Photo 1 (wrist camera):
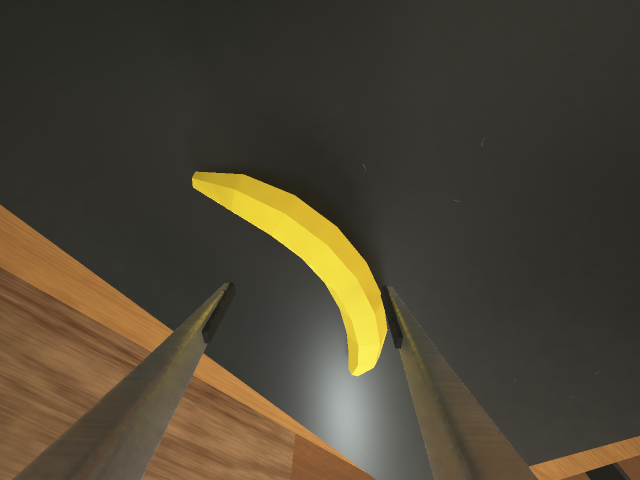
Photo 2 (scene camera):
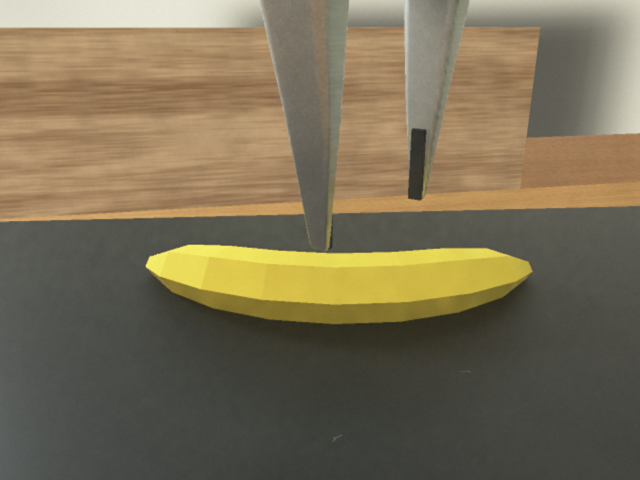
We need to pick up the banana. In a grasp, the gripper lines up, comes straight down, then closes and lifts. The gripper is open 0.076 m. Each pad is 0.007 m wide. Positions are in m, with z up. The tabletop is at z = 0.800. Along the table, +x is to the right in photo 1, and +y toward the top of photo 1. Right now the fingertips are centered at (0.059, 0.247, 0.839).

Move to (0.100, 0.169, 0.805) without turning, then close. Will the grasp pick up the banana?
Yes.
